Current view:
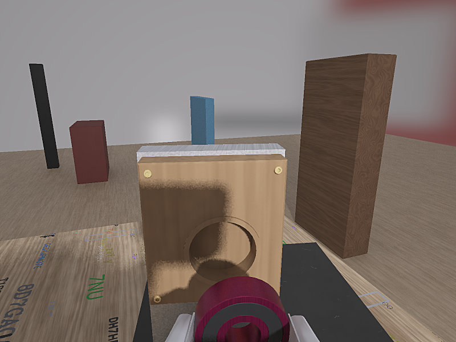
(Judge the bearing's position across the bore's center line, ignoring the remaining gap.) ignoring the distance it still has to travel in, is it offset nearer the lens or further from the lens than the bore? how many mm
further from the lens, 4 mm
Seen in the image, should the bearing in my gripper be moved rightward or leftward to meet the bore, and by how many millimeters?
Leftward, 3 mm
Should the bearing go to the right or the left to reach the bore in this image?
The left
